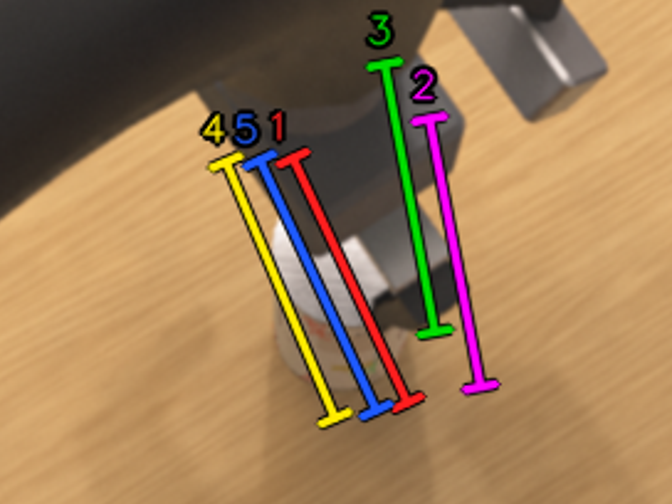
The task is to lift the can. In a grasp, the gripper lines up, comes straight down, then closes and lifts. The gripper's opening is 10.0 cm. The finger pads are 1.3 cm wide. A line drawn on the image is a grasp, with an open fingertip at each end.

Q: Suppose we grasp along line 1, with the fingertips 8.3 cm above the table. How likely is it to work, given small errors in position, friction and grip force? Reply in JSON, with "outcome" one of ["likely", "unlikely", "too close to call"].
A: {"outcome": "likely"}
